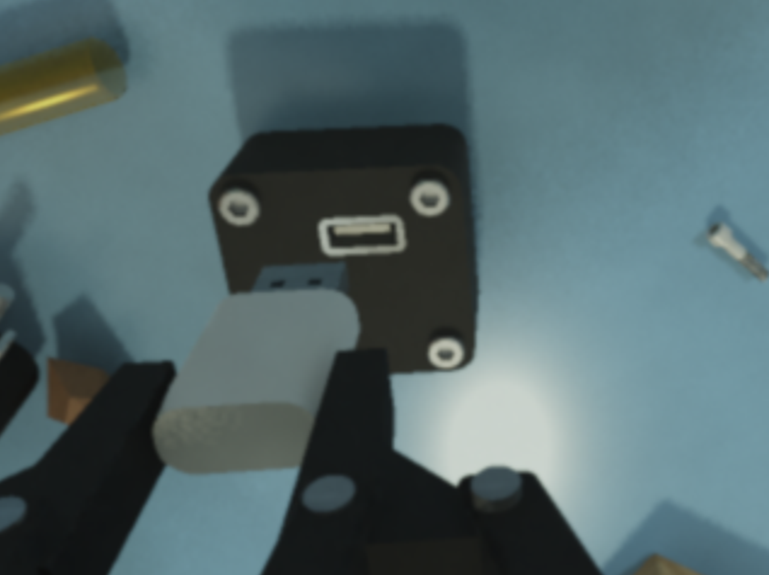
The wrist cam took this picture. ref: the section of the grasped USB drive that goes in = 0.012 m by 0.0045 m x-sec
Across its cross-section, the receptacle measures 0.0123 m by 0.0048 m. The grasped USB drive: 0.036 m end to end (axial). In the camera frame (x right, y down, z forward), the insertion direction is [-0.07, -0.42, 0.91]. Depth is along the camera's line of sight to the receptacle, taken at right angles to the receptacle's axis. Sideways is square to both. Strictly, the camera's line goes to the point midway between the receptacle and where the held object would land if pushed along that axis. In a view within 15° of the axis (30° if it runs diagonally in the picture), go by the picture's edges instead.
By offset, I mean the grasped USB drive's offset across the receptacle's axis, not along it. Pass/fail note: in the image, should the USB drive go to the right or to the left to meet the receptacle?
To the right

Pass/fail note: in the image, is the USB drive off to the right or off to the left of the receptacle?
Off to the left

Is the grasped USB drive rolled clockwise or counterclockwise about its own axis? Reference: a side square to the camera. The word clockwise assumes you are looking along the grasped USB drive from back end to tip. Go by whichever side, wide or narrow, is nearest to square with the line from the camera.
Counterclockwise

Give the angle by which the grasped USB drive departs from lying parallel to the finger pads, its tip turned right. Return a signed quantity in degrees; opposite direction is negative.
0

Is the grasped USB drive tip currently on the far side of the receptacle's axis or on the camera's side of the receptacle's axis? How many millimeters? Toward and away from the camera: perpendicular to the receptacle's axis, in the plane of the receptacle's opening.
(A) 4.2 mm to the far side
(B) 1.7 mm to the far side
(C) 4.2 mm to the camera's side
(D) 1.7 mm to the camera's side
C

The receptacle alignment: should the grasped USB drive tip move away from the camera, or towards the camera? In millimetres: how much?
Away, 4.2 mm

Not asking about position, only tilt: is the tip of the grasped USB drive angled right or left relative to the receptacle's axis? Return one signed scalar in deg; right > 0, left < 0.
0

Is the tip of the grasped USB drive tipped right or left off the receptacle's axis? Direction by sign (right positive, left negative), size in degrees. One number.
0
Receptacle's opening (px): [362, 235]
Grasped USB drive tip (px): [307, 277]
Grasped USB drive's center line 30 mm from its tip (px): [253, 403]
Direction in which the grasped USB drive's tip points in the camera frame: [-0.07, -0.42, 0.91]
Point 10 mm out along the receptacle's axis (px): [353, 262]
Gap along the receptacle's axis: 25.6 mm
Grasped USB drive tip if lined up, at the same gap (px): [336, 311]
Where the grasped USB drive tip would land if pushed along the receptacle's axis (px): [337, 204]
